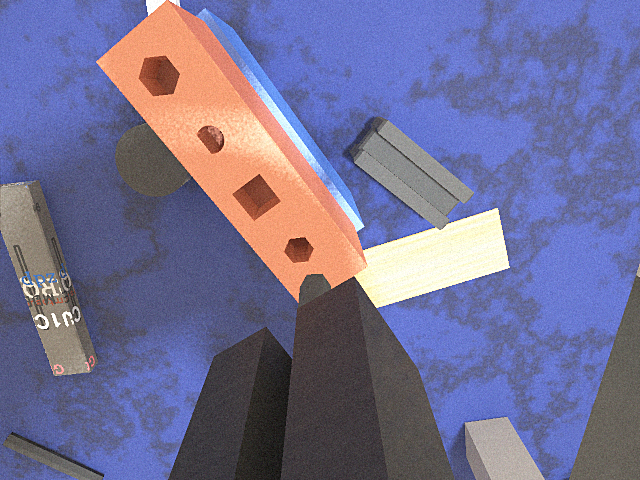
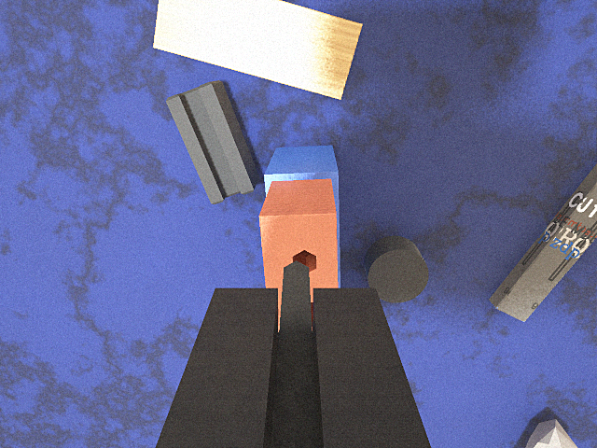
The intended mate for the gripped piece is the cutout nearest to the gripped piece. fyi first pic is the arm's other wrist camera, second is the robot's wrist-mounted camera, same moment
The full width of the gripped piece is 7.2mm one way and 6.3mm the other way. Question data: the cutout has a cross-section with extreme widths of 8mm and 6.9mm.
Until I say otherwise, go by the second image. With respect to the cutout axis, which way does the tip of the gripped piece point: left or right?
left
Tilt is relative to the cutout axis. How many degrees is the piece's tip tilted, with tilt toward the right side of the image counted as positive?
-2.0°
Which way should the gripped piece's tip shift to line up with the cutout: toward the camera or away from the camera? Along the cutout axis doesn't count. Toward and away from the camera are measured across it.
away
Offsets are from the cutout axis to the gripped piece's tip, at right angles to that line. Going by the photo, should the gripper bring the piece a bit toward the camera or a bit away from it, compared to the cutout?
A bit away from the camera, 4.6 mm.
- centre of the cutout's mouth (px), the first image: (298, 250)
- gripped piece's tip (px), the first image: (315, 285)
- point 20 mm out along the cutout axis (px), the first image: (297, 283)
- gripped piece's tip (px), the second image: (296, 273)
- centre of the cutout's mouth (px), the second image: (304, 262)
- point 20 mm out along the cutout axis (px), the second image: (302, 299)
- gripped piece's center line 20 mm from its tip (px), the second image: (295, 318)
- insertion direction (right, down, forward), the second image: [0.04, -0.36, 0.93]
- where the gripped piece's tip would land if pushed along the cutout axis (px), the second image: (298, 247)
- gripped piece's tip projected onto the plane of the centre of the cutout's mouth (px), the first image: (314, 260)
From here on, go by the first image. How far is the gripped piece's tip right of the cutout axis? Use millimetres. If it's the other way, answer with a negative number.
4.1
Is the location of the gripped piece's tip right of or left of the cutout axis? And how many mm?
4.1 mm right
